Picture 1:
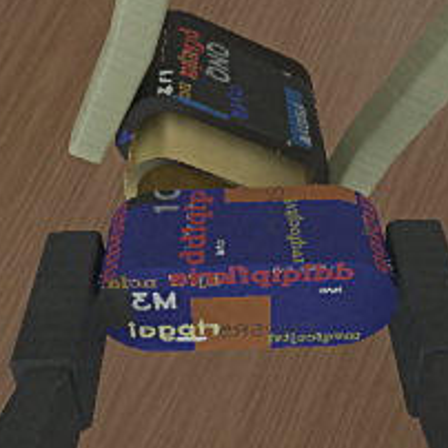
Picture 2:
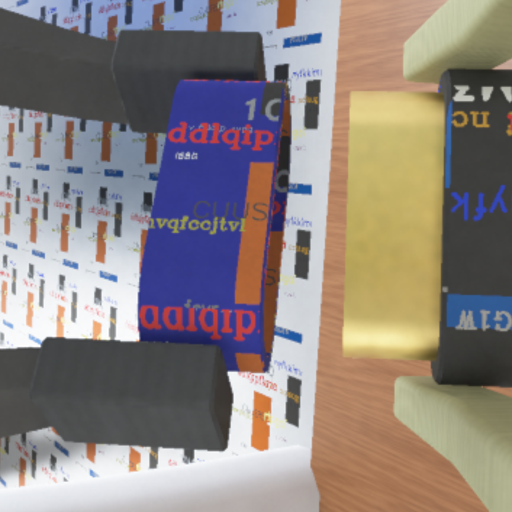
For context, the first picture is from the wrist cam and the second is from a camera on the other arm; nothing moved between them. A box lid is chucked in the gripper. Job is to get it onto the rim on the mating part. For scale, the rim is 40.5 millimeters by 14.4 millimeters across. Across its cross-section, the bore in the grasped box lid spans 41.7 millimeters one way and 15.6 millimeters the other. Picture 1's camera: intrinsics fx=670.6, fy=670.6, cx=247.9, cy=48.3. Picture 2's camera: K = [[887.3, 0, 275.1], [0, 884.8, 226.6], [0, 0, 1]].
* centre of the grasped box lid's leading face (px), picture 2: [278, 220]
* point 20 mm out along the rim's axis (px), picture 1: [228, 299]
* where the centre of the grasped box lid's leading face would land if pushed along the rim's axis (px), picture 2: [346, 222]

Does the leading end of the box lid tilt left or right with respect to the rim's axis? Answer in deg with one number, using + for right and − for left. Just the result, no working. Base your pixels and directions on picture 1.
1
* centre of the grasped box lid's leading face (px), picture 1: [244, 229]
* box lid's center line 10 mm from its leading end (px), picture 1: [246, 276]
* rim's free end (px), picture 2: [346, 223]

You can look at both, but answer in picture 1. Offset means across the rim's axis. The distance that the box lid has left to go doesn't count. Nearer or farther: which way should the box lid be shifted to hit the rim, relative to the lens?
Farther

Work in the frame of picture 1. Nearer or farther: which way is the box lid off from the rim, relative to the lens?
Nearer
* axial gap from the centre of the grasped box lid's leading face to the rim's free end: 10 mm

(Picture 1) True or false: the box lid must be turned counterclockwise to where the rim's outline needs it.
False

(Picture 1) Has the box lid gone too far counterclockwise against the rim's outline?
Yes
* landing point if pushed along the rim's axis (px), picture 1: [242, 188]
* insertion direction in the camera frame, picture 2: [1.00, 0.03, -0.09]
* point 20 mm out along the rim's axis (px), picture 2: [217, 220]
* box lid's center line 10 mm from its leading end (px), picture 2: [211, 217]
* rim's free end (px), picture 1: [226, 210]

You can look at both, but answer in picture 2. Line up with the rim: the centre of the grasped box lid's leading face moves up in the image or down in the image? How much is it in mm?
0 mm

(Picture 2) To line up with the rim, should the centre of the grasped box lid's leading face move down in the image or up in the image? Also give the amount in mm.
0 mm
